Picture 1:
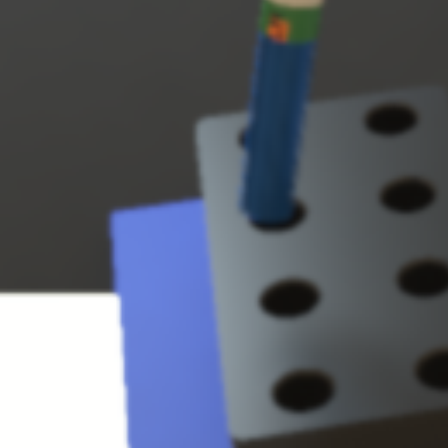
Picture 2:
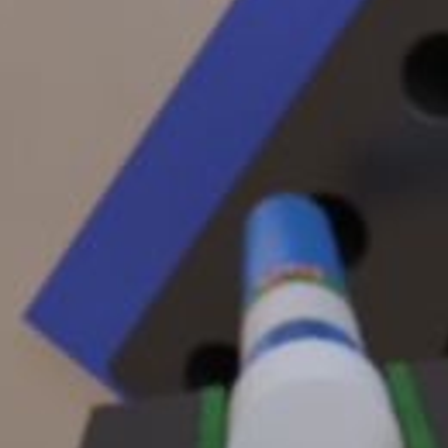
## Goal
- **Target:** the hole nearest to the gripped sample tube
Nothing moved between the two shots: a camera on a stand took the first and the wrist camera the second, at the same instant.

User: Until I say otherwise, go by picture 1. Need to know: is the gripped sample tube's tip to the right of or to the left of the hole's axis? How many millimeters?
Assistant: 2.9 mm left

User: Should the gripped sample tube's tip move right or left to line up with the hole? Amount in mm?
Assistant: 2.9 mm right
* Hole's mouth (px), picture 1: [289, 298]

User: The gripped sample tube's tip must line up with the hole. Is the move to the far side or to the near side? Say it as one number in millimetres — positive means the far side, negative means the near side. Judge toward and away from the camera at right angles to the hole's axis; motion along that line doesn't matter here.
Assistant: -5.3
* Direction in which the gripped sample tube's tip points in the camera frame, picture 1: [-0.17, 0.87, 0.46]
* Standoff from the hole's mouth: 26.3 mm
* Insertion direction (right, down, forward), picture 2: [0.26, -0.16, 0.95]
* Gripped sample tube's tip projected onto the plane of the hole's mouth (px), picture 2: [329, 205]
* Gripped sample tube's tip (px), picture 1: [265, 212]

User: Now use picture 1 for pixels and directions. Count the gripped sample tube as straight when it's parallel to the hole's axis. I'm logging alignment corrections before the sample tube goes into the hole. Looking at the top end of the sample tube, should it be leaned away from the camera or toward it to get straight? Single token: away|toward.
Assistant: toward
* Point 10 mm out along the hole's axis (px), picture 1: [285, 270]

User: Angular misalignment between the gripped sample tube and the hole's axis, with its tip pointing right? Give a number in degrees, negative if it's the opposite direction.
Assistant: -15

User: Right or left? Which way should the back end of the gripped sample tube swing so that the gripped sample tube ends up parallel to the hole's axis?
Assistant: Left
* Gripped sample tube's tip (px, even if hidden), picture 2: [287, 236]
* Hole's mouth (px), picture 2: [326, 236]
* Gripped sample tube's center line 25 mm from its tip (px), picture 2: [291, 271]
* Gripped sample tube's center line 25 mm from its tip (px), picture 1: [276, 126]
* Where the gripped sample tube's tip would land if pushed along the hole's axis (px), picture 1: [277, 287]
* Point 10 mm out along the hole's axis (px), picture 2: [310, 248]

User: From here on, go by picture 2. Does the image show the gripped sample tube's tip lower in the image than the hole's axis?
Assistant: No

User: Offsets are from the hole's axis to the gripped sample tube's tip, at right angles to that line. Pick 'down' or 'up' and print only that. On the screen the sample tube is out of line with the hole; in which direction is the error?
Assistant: up
